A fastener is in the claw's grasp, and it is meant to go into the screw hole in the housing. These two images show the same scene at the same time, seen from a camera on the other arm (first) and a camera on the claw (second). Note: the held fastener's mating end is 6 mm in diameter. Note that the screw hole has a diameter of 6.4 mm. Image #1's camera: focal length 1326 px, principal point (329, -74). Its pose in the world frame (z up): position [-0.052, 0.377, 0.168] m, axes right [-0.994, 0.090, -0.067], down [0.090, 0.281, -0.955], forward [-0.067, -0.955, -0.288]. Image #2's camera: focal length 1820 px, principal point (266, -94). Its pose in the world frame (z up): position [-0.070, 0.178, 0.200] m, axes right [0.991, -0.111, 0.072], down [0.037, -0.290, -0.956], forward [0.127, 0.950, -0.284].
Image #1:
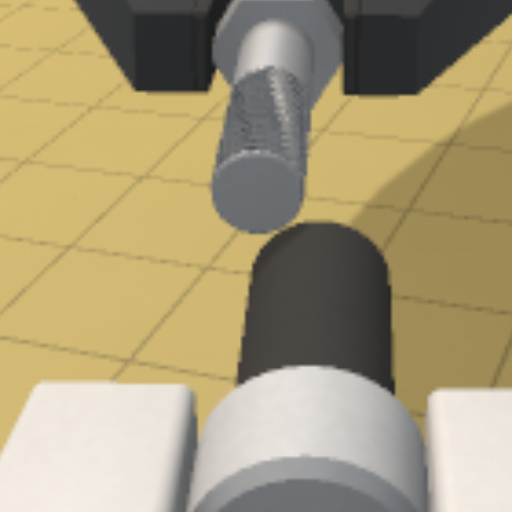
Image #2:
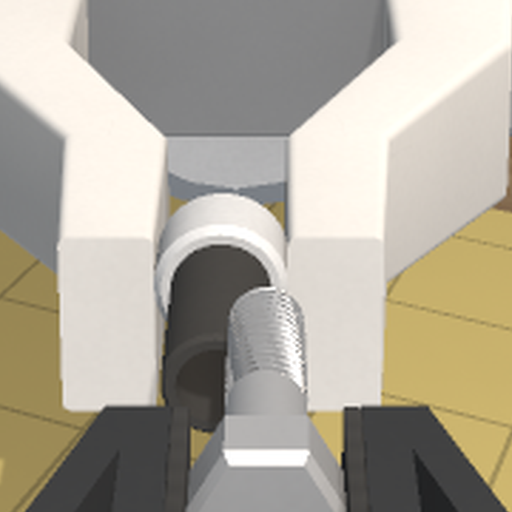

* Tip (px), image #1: (257, 194)
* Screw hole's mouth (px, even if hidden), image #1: (320, 278)
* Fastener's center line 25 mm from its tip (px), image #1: (279, 37)
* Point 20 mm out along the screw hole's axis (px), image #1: (327, 133)
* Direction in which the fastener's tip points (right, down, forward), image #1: [-0.02, 0.31, -0.95]
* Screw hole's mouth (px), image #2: (215, 386)
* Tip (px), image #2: (266, 320)
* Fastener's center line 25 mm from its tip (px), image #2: (266, 508)
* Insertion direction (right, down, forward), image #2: [0.00, -0.26, 0.96]
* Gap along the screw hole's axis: 0 mm
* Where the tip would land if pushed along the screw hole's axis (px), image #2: (266, 319)
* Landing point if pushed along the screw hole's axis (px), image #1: (256, 195)
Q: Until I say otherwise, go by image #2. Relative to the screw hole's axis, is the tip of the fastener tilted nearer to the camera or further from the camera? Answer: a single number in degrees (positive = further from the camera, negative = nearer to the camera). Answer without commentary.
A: 0
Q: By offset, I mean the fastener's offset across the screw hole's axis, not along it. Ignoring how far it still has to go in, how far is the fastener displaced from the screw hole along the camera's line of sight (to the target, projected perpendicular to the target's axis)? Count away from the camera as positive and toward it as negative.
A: -6 mm
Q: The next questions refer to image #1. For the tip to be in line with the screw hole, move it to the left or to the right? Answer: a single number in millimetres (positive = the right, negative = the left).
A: 4
